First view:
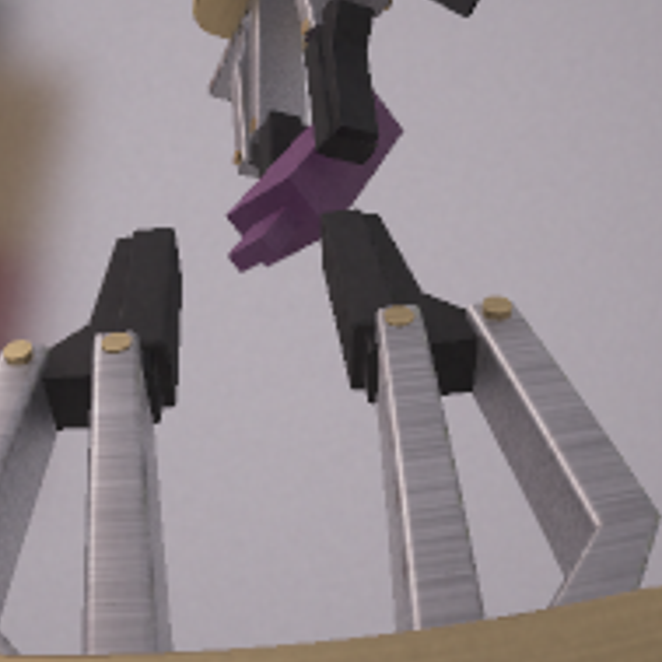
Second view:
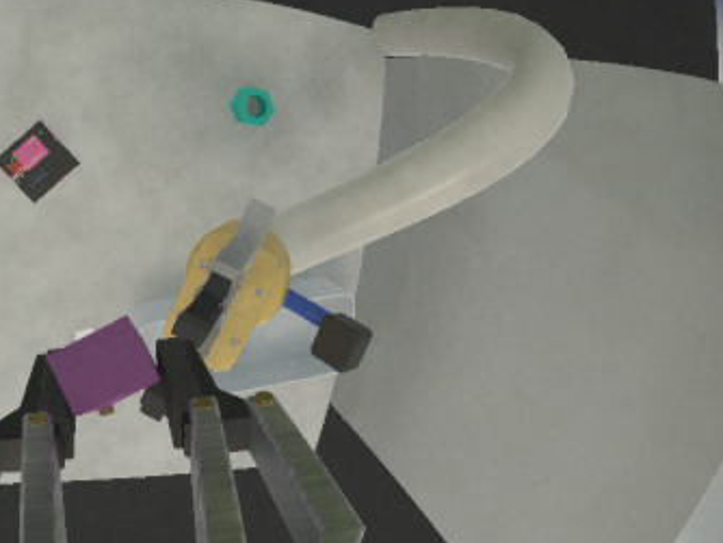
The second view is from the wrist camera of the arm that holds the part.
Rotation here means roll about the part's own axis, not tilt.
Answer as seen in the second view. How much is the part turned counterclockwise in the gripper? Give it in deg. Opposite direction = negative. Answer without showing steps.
21
